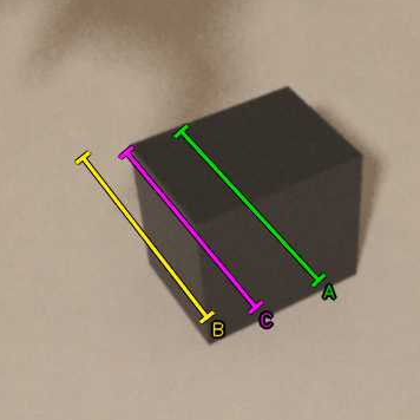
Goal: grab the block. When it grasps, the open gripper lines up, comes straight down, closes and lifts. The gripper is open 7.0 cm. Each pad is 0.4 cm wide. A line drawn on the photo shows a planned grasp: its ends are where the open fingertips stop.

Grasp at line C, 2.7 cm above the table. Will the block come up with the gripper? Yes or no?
Yes
